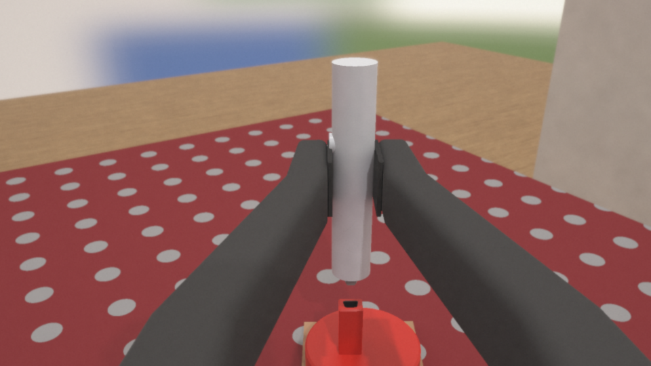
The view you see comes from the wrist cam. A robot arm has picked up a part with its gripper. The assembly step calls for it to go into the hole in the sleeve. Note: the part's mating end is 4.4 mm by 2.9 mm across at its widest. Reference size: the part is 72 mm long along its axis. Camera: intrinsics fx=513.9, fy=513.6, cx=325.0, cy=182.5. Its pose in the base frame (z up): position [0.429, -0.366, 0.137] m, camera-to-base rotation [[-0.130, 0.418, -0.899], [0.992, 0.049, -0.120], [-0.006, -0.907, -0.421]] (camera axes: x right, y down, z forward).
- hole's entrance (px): (350, 304)
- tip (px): (350, 283)
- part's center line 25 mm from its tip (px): (352, 216)
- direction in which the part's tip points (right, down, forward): [0.01, 0.91, 0.42]
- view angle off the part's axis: 54°
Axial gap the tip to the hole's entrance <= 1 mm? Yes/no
no
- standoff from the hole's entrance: 6.3 mm
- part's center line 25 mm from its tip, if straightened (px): (352, 216)
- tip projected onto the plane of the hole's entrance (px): (350, 298)
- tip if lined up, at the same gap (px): (350, 288)
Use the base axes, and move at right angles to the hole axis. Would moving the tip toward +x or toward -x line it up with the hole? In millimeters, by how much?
2.8 mm +x
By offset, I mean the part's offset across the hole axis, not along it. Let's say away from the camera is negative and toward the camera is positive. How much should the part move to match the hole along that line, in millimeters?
+2.8 mm
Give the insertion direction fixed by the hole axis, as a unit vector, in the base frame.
[0.00, 0.00, -1.00]
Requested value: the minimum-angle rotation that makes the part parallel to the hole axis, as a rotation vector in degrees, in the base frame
[0, 0, 0]
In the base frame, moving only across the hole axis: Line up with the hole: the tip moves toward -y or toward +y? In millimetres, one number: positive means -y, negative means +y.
-0.3
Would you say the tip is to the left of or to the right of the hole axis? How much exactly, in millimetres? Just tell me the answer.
0.1 mm left
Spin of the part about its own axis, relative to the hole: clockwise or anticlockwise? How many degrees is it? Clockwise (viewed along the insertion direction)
Can't tell exactly from this view: probably between 13° clockwise and 15° anticlockwise. A closer look or another angle would help.
